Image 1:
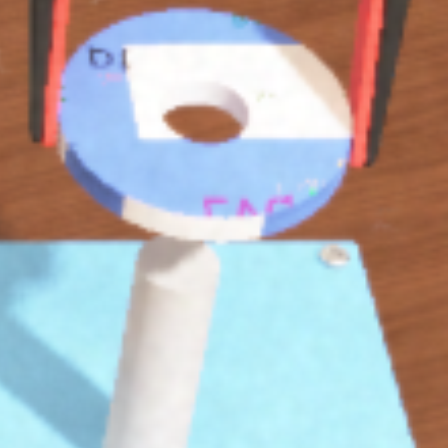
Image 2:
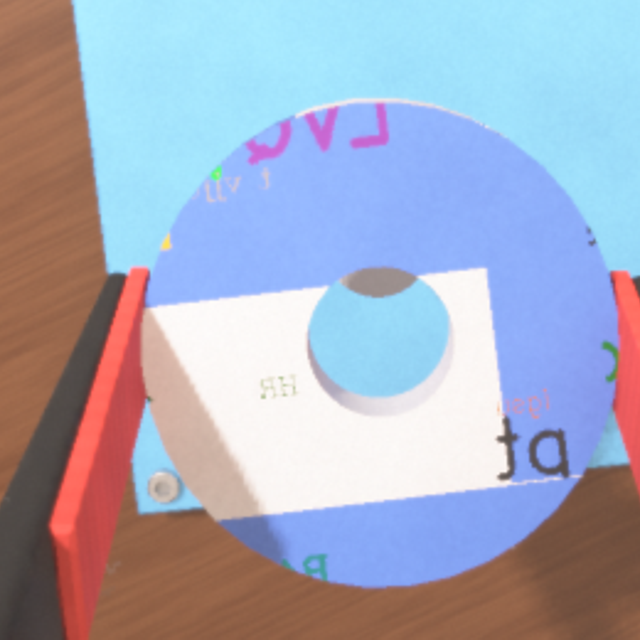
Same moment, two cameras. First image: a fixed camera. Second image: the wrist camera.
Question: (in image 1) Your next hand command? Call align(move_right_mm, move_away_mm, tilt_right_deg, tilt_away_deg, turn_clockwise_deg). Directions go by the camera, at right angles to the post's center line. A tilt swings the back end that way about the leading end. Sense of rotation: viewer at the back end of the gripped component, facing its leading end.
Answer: align(0.1, -0.1, 1, 6, 0)
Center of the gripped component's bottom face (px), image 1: [201, 135]
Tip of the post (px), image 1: [178, 262]
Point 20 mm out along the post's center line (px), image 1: [194, 170]
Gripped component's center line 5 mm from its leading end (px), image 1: [204, 113]
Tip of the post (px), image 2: [377, 244]
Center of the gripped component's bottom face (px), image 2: [378, 325]
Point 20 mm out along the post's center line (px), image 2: [378, 299]
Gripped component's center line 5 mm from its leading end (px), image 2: [380, 340]
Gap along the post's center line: 27 mm
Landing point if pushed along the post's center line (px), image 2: [377, 245]
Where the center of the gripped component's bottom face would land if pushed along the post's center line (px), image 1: [177, 262]
